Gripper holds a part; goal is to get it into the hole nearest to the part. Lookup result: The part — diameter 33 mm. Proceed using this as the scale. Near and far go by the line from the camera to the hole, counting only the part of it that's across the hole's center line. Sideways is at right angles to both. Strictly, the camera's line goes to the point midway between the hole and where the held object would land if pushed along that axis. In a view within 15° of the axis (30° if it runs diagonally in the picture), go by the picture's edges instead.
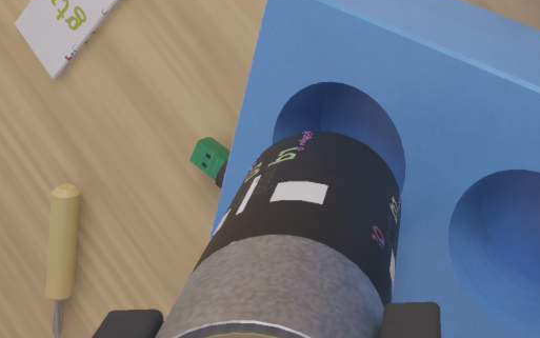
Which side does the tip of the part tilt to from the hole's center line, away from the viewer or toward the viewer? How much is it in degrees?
Away, 16 degrees
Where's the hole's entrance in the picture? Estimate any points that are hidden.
[336, 157]
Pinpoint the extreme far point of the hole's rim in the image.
[283, 189]
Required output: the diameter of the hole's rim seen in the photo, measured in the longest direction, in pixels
154 px
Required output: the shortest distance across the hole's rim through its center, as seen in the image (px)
127 px
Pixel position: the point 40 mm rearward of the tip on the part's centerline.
[282, 328]
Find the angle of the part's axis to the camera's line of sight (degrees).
29 degrees
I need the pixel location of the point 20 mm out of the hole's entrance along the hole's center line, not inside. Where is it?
[284, 186]
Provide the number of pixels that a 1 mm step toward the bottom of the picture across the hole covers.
4.5
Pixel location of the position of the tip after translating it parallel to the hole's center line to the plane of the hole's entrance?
[352, 184]
